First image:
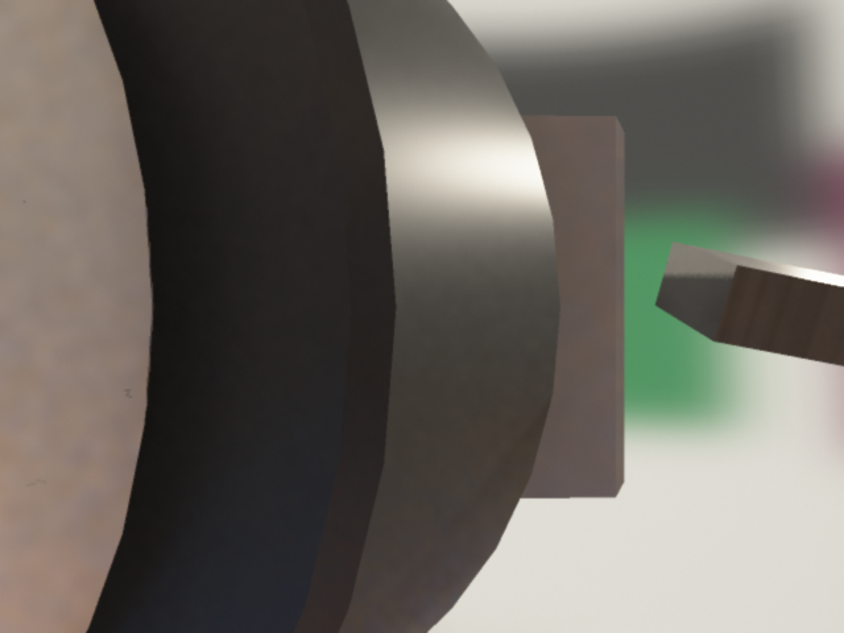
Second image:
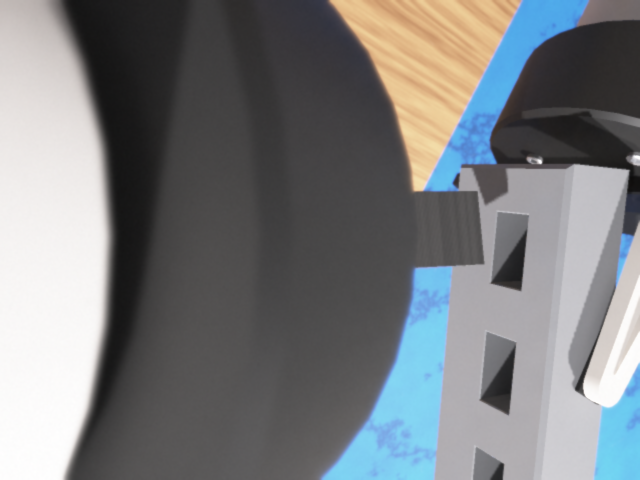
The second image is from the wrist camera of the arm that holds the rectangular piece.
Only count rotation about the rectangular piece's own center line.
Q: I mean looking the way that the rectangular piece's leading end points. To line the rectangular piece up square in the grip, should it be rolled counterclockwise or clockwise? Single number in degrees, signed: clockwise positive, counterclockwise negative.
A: +6.4

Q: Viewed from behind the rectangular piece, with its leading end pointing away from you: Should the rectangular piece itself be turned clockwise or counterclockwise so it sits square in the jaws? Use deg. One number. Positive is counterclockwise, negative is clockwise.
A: -6.4
